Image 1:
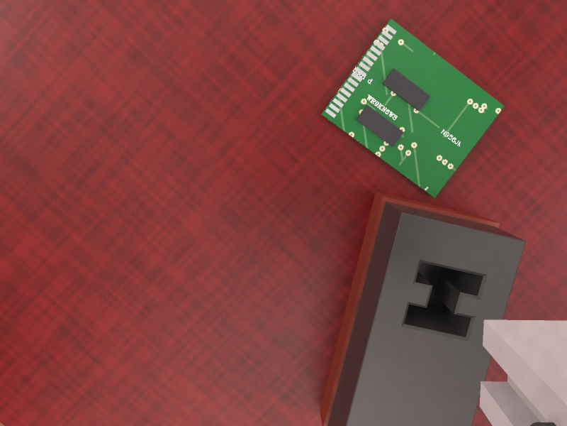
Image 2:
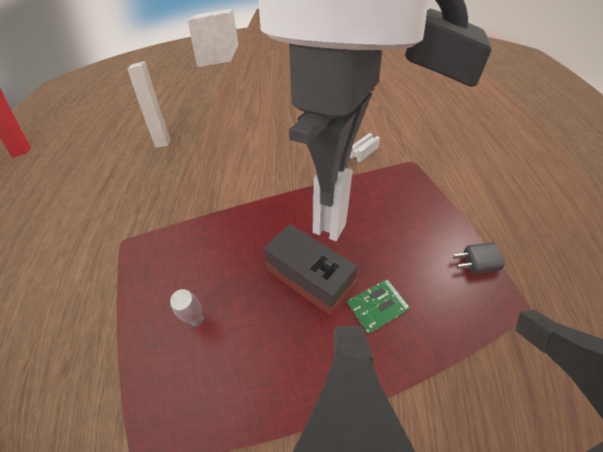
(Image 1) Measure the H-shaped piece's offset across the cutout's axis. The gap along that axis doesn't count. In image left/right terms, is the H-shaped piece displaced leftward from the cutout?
No
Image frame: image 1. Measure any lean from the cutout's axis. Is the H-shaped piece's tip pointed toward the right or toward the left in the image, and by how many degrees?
Toward the right, 3°
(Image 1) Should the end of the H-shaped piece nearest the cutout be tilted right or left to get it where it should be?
left
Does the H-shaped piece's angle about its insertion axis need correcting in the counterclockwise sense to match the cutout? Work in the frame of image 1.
No.
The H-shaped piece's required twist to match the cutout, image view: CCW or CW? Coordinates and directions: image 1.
CW
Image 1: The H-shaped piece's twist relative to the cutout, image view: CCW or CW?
CCW
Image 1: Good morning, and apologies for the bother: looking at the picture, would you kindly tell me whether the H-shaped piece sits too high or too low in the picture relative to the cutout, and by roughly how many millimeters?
Too high, by 3 mm
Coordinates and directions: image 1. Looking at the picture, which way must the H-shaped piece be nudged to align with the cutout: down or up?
Down
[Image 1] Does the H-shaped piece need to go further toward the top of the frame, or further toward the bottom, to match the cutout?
Further toward the bottom
